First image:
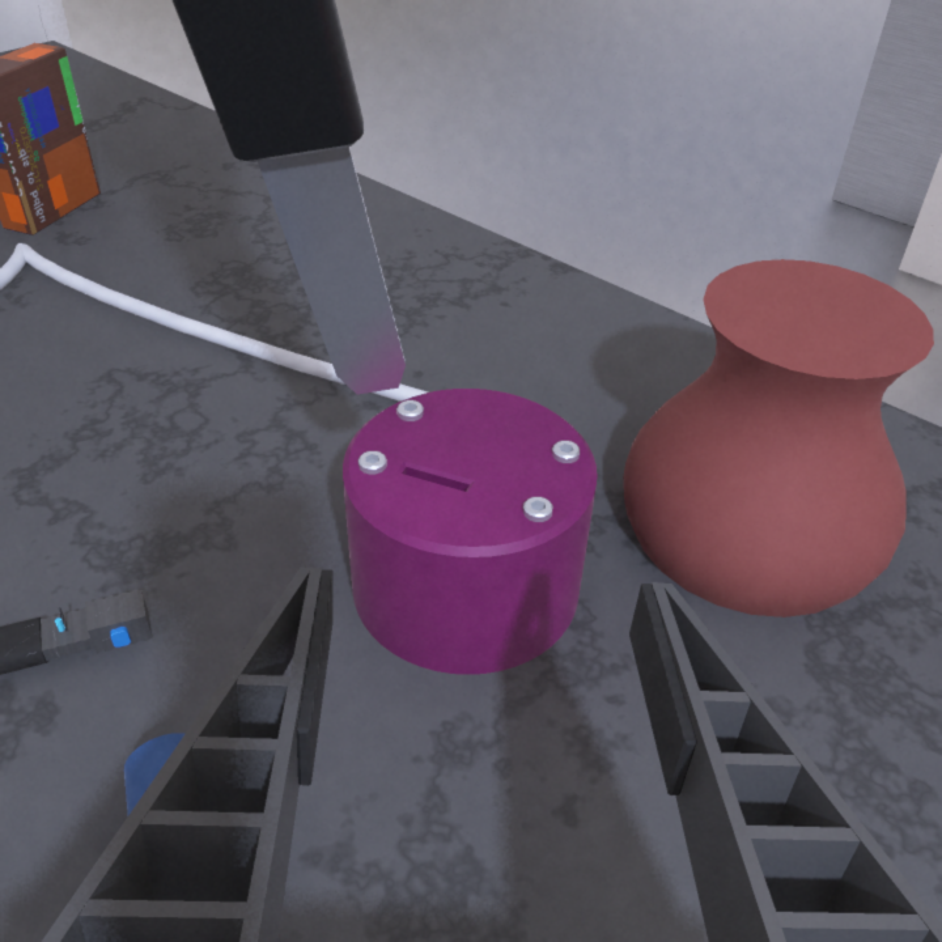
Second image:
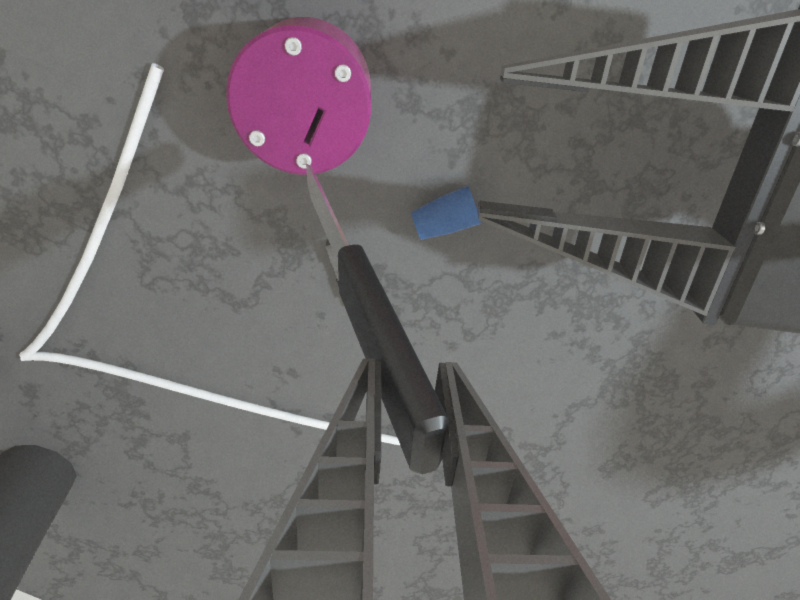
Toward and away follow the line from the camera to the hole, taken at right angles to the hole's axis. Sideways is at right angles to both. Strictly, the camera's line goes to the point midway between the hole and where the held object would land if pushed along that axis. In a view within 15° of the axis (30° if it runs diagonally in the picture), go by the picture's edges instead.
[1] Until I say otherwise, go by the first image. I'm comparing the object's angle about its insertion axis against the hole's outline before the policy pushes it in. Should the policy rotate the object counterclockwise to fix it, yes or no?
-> No.
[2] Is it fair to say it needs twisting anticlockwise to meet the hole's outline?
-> No
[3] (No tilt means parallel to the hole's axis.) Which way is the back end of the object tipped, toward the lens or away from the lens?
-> Toward the lens
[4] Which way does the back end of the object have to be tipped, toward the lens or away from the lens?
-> Away from the lens
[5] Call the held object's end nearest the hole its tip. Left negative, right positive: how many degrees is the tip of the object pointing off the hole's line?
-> 8°
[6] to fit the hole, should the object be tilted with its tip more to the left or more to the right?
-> left
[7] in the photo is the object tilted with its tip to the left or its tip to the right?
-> right
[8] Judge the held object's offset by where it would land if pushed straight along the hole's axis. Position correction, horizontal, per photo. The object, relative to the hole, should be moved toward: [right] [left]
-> Right
